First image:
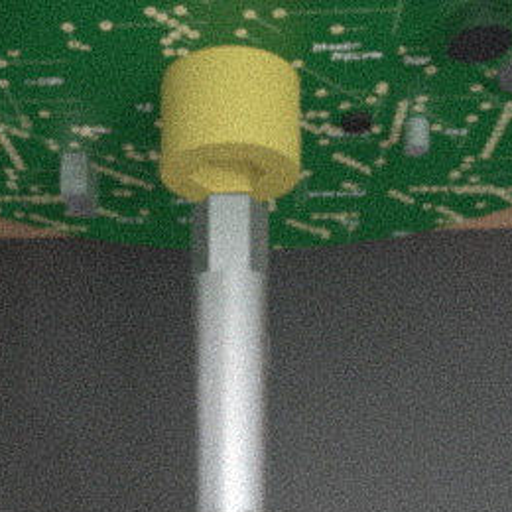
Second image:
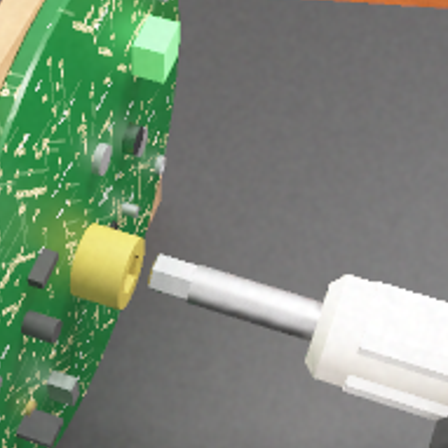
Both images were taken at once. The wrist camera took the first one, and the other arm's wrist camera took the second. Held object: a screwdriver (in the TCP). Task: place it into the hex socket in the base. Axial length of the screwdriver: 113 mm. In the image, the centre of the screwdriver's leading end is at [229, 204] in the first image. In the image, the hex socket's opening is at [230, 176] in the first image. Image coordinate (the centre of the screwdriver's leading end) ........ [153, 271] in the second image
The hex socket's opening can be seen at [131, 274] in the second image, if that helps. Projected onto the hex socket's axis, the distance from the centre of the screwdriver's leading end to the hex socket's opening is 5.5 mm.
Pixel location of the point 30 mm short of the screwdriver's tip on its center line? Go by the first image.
[230, 440]
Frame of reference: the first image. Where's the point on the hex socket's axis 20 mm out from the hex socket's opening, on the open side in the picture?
[229, 325]
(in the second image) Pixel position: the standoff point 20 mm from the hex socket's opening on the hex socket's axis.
[210, 298]
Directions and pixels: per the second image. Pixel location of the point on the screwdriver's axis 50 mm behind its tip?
[358, 335]
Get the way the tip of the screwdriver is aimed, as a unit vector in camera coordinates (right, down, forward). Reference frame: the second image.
[-0.94, -0.31, 0.15]
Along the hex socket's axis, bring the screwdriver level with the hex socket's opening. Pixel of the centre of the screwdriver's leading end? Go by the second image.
[131, 264]
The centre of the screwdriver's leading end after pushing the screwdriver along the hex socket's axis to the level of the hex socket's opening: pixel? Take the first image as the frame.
[229, 162]
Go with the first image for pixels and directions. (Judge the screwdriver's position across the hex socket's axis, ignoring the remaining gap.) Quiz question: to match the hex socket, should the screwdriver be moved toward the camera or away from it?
Away from it
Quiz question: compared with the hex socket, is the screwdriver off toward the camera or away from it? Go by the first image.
Toward it
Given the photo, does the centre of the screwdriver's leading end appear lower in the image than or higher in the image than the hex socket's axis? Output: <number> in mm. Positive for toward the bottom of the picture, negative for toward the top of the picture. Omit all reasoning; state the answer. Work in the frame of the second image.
-2.2
